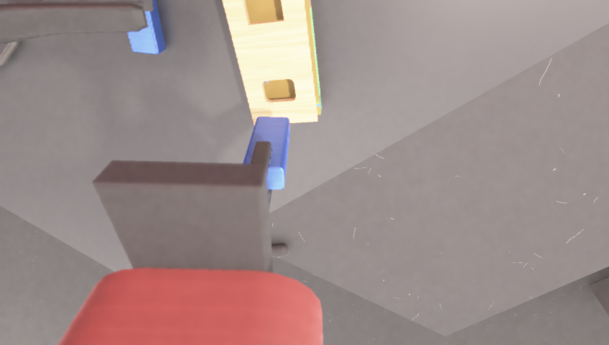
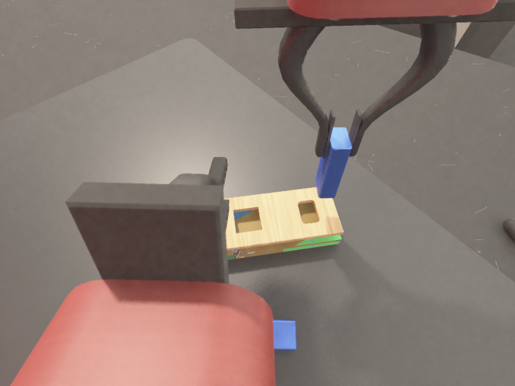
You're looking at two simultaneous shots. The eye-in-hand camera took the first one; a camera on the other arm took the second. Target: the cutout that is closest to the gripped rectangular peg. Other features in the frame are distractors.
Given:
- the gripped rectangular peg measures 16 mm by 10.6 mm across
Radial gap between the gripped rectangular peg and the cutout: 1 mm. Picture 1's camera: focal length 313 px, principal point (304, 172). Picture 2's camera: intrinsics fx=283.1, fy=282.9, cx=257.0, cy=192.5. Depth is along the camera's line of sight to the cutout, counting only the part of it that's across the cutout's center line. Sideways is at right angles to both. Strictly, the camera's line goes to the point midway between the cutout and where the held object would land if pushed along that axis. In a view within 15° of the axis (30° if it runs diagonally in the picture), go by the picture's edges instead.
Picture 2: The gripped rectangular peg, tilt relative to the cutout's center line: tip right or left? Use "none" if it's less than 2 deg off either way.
Right

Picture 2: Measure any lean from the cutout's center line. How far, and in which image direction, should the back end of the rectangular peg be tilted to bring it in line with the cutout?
4° to the right

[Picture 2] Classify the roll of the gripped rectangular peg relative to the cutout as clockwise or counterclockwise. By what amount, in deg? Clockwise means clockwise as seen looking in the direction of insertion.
8 deg clockwise

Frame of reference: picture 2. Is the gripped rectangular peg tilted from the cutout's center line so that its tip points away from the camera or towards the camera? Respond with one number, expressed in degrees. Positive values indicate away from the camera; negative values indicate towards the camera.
-4

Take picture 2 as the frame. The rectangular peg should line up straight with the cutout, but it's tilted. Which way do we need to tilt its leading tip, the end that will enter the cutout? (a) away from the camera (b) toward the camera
a

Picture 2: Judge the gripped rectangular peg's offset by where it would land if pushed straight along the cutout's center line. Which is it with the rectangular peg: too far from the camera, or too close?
Too far from the camera, 4 mm.

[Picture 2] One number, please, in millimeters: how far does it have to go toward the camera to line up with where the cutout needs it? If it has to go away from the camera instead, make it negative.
+4 mm

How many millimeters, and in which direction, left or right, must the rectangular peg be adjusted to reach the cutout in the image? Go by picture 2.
4 mm, left

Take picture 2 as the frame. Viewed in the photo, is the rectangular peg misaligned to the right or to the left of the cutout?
Right

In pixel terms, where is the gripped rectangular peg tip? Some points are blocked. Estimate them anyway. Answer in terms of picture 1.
(273, 126)

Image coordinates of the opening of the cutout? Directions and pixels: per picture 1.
(278, 91)

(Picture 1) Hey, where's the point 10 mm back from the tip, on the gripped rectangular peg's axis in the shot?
(271, 136)

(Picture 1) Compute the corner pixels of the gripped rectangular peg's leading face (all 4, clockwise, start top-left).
(257, 116), (288, 117), (288, 135), (258, 134)

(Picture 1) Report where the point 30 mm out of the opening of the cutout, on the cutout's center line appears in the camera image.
(267, 117)

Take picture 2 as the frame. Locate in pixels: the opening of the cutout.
(308, 211)

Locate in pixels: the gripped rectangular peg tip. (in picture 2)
(325, 188)

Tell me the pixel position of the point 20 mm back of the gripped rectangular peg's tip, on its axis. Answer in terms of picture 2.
(330, 167)

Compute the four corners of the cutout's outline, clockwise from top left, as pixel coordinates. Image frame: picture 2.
(297, 201), (314, 199), (320, 221), (302, 224)

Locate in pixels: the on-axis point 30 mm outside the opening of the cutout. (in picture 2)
(316, 189)

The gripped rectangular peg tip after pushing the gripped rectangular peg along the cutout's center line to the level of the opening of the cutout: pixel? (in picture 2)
(316, 208)

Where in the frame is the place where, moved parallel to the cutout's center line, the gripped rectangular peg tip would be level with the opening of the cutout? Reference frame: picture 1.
(282, 101)

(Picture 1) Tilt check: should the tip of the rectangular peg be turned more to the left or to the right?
right

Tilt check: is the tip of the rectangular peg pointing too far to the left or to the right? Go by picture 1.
left
